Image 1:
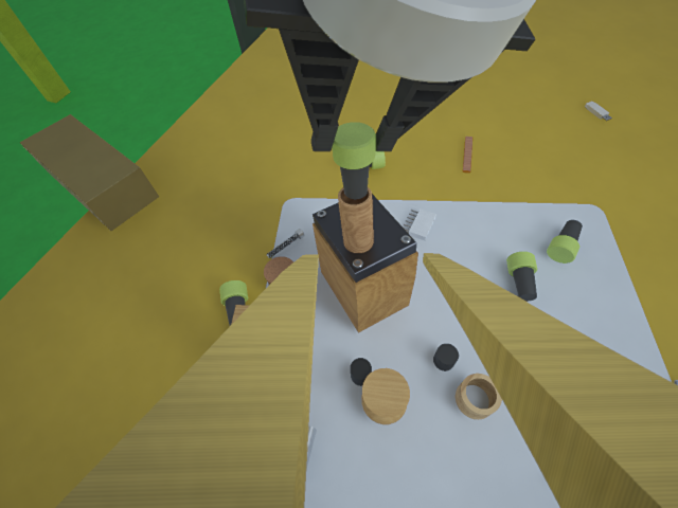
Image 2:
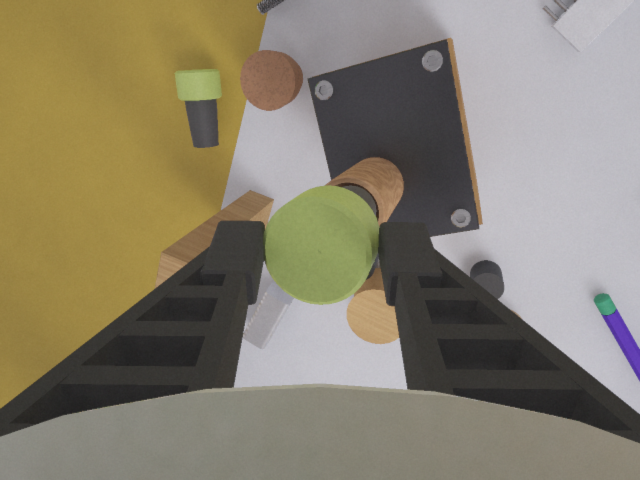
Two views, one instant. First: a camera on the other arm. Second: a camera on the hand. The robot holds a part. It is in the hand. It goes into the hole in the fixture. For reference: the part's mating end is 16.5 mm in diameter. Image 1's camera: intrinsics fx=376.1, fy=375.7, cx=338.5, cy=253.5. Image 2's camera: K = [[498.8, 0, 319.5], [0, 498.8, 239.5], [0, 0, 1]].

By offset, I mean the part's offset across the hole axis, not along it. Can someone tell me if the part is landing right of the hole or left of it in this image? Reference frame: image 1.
It's landing right of it.
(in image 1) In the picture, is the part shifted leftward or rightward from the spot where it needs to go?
It's shifted rightward.
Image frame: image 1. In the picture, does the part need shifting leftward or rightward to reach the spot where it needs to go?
It needs shifting leftward.
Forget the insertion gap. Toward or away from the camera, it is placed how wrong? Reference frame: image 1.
Too far away from the camera
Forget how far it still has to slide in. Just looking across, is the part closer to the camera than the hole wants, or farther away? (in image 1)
farther away
